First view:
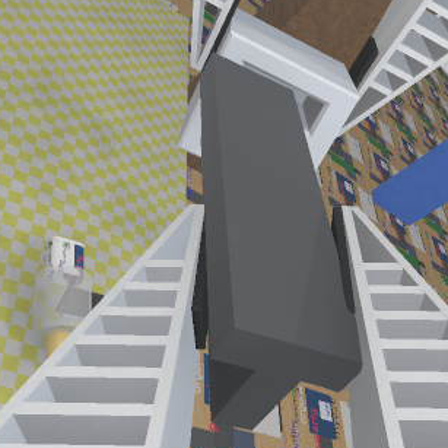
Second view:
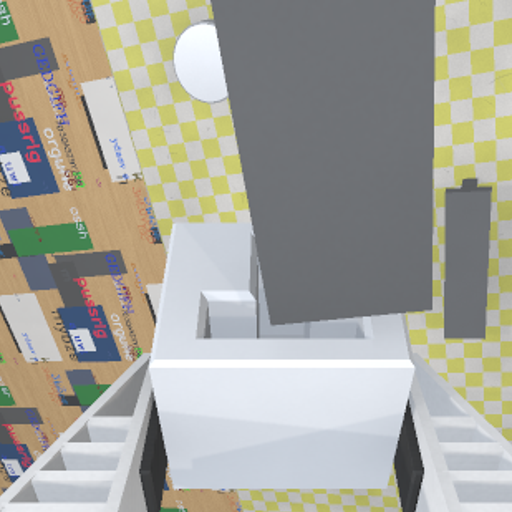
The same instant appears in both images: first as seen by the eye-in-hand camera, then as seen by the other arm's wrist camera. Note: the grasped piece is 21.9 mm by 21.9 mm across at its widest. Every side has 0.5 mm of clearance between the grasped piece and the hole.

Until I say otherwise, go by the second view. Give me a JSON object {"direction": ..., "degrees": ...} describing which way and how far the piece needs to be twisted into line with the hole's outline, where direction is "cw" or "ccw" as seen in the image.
{"direction": "ccw", "degrees": 2}
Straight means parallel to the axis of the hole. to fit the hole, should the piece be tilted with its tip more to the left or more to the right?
left
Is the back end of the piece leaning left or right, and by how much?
Left, 9°
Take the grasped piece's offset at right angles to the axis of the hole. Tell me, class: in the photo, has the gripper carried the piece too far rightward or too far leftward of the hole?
It has carried it too far rightward.
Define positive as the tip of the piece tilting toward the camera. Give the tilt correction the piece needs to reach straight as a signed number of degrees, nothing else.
-7
